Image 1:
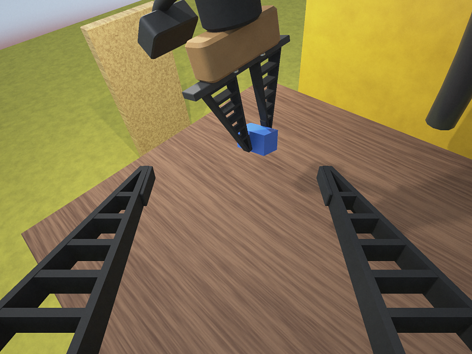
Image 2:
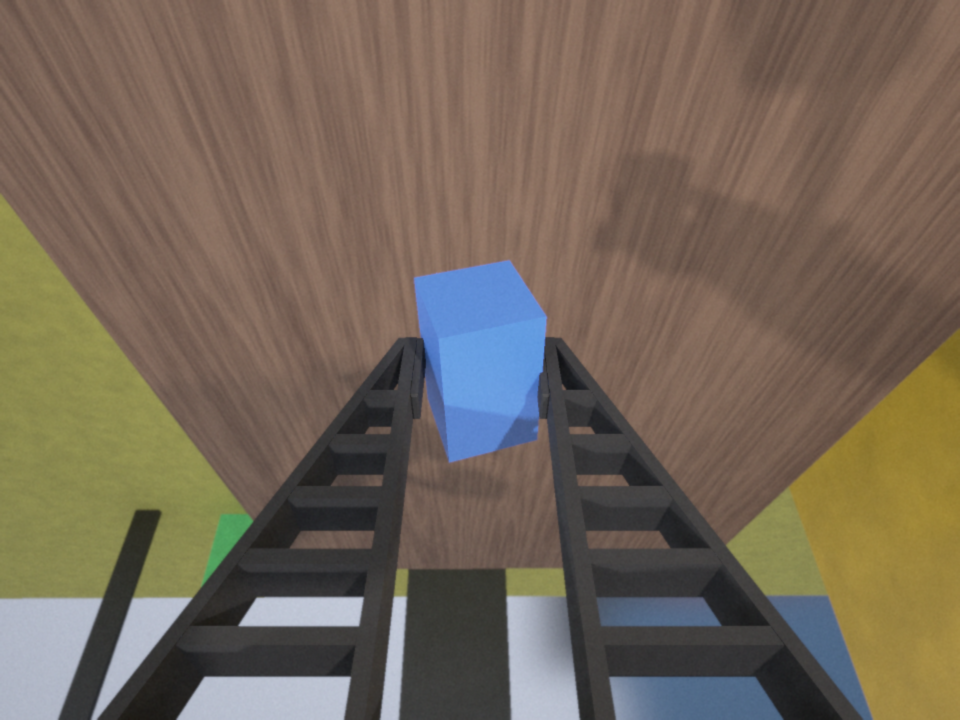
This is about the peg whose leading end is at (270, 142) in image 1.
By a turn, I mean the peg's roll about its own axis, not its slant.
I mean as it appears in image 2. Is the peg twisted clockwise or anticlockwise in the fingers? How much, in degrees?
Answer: Anticlockwise, 17°

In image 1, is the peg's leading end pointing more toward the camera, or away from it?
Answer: Toward

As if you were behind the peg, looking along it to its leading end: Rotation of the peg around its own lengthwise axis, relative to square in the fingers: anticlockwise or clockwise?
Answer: Anticlockwise

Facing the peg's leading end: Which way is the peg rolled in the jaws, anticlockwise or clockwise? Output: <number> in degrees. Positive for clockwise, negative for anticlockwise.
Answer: 17
